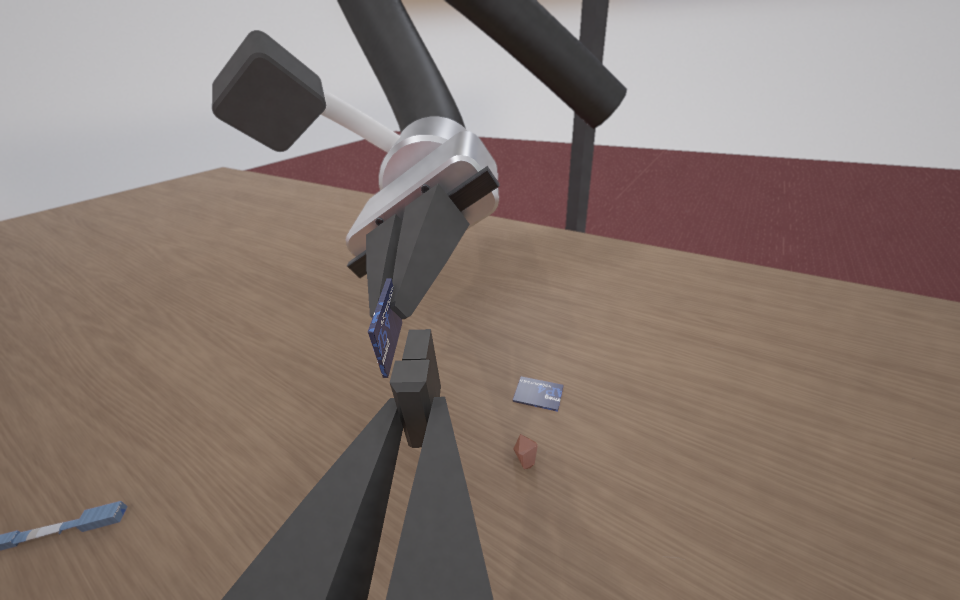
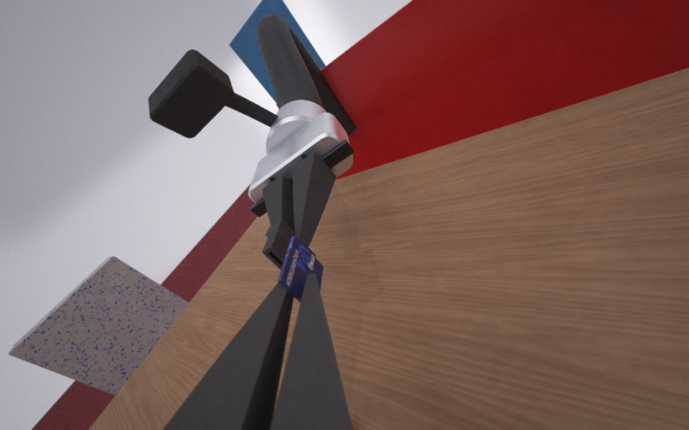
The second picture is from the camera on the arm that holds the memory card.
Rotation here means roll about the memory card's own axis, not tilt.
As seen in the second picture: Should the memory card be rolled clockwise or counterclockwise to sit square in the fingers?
clockwise
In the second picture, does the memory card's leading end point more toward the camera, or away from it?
away
